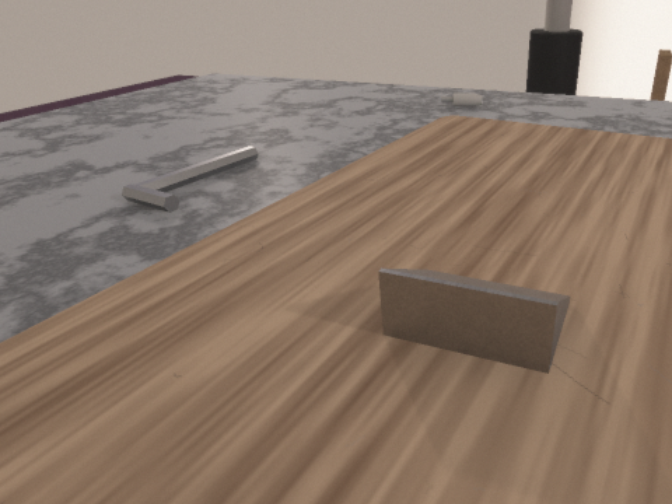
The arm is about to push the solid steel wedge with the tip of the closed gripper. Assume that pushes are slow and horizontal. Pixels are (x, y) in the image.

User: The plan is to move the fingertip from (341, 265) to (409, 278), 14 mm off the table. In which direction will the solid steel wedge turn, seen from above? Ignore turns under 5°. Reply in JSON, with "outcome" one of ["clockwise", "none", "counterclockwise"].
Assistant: {"outcome": "none"}
